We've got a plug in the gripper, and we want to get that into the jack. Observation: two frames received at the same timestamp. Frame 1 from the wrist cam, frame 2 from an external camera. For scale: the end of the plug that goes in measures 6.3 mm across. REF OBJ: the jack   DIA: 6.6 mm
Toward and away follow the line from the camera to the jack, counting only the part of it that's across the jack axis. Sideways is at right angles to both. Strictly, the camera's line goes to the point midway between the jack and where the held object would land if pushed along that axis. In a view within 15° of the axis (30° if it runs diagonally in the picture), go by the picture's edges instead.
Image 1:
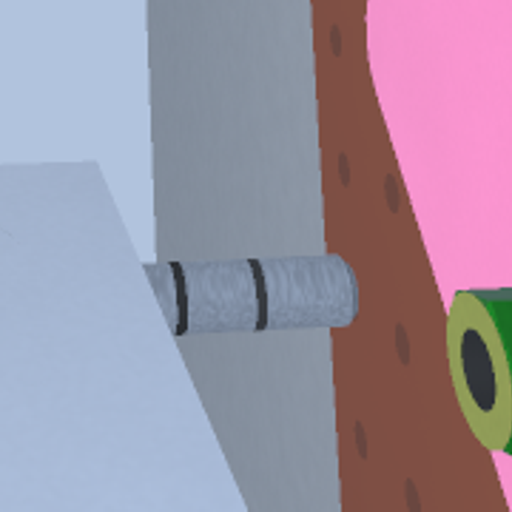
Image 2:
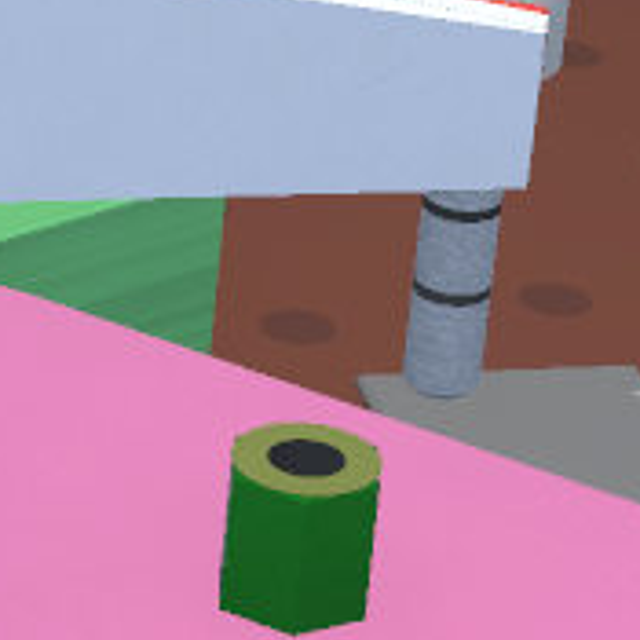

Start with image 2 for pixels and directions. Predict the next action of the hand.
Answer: Move the plug 10 mm left. Then guide it straight in.
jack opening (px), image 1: (478, 369)
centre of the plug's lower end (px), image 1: (350, 289)
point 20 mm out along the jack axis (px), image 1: (254, 381)
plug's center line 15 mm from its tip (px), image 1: (196, 296)
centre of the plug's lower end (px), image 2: (440, 387)
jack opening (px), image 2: (306, 458)
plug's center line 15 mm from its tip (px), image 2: (459, 222)
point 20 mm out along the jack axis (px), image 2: (329, 240)
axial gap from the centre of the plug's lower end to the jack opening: 8 mm
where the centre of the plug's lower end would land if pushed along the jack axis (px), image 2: (430, 473)
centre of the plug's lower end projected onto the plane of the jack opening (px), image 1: (431, 285)
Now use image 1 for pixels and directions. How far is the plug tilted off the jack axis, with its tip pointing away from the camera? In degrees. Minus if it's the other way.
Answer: 0
